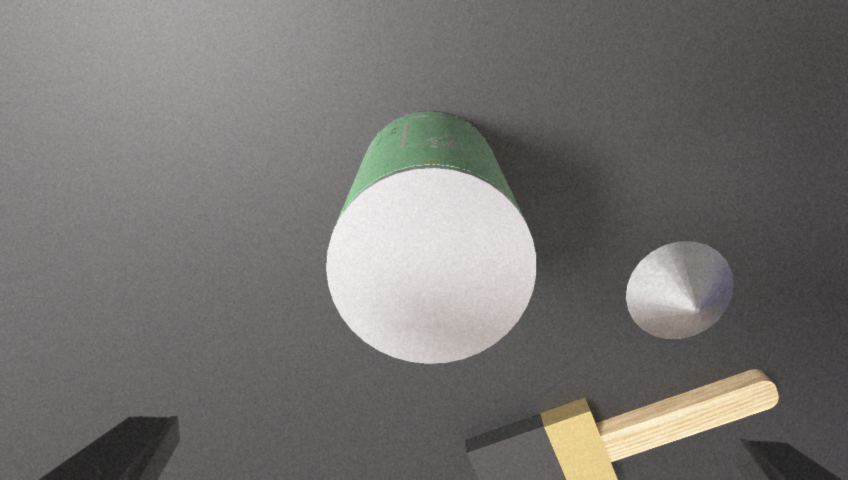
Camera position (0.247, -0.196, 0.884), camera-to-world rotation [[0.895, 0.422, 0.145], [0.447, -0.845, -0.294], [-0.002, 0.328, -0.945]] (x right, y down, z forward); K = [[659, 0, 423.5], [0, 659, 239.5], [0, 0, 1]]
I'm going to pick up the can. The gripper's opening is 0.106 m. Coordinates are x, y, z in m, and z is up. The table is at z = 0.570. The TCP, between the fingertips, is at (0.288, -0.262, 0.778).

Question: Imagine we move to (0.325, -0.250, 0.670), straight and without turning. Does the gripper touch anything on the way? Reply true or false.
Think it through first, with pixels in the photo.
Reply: Path of the gripper's tip: (458, 438) to (555, 264)
Height above the table: 0.208 m to 0.100 m
After 0.093 m, a finger hits the can at (376, 285).
Answer: true

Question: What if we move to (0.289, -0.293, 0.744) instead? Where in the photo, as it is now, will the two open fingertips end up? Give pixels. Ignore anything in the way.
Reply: (192, 443) and (609, 460)

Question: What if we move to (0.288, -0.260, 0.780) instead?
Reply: (180, 425) and (744, 447)

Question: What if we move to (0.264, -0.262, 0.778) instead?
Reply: (57, 378) and (630, 402)

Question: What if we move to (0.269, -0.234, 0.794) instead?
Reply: (88, 303) and (788, 332)
